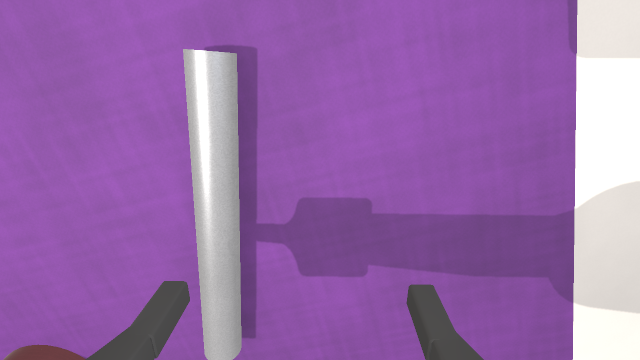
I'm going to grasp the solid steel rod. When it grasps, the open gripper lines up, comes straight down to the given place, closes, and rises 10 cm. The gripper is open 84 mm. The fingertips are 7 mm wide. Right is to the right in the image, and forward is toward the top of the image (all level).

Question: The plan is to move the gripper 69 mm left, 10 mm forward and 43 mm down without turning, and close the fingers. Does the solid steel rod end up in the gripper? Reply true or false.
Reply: true
